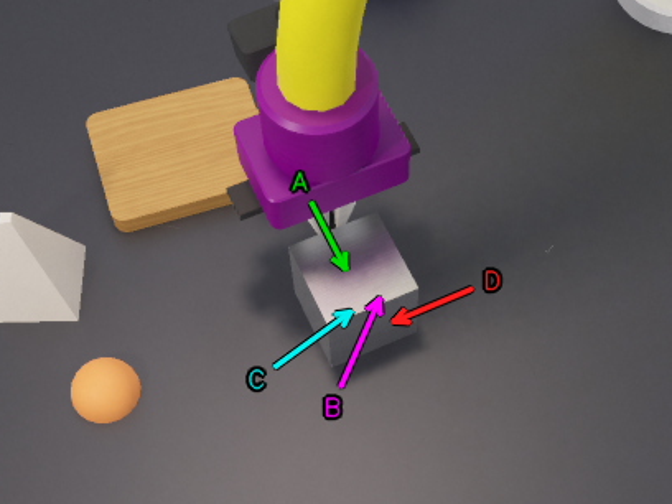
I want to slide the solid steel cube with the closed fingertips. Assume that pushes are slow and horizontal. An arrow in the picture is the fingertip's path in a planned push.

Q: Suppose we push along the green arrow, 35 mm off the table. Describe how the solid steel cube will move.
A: It slides along with almost no turn.
